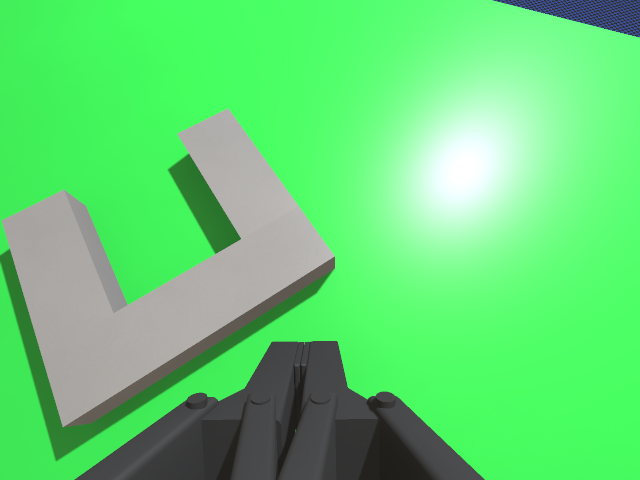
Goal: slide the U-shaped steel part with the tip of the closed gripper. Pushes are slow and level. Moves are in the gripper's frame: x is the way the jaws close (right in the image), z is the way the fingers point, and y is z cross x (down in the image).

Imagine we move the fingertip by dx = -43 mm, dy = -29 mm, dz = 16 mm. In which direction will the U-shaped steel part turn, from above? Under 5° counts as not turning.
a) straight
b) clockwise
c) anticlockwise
a

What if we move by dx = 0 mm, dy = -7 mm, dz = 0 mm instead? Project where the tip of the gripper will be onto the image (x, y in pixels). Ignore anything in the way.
(304, 351)
